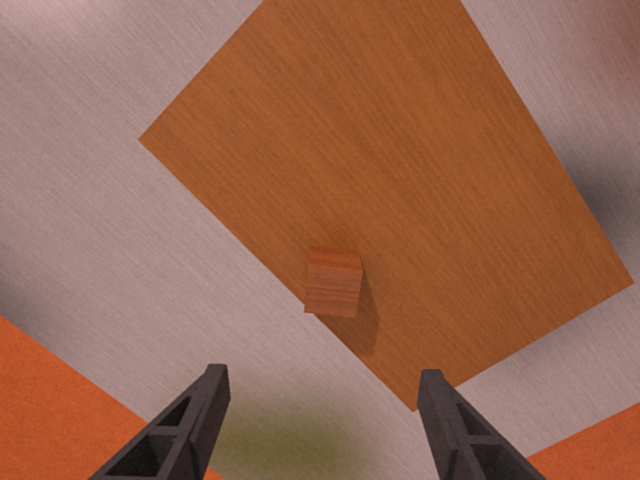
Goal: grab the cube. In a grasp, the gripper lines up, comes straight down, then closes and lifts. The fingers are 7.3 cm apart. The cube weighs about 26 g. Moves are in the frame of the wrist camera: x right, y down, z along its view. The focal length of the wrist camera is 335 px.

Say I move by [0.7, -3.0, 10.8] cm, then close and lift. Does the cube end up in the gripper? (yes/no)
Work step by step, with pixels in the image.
Open fingertips: [280, 274] and [382, 276]
Their height above the table: 1.5 cm
Way in: clear.
The fingers overlap it by 2.0 cm from their tips.
Width at the pads: 3.5 cm
Once gripped, the pads press on it about 5° from head-on.
Weight: about 26 g
Center of mass: [332, 280], 0.2 cm horizontally from the middle of where it's gripped
The pads can hold that.
Answer: yes
